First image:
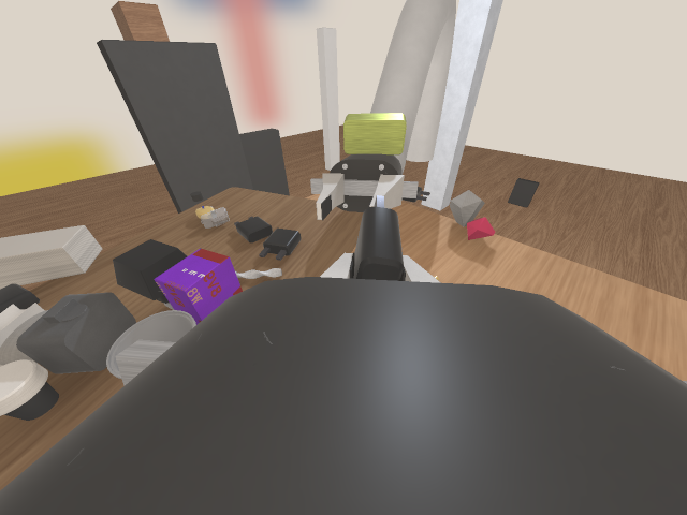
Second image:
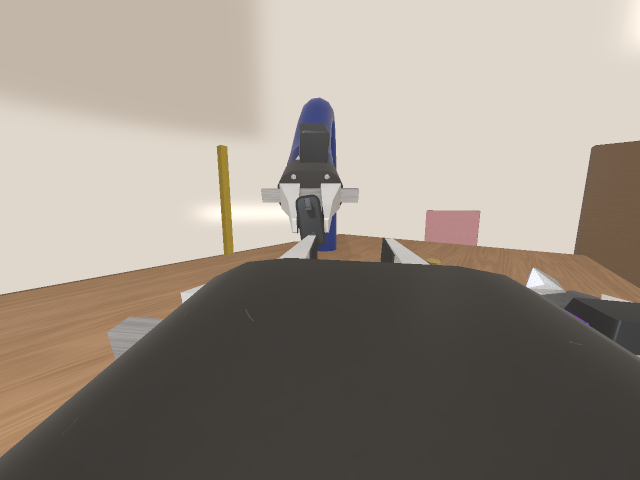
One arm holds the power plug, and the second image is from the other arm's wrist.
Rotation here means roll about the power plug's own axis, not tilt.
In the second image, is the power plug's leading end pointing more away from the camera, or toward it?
Toward
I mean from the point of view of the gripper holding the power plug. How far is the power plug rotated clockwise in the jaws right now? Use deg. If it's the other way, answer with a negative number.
8
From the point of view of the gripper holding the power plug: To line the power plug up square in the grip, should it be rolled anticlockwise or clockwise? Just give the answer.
Anticlockwise
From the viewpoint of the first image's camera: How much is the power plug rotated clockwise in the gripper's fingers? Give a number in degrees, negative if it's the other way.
8
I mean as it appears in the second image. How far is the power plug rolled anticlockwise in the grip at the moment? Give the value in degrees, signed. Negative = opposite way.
8
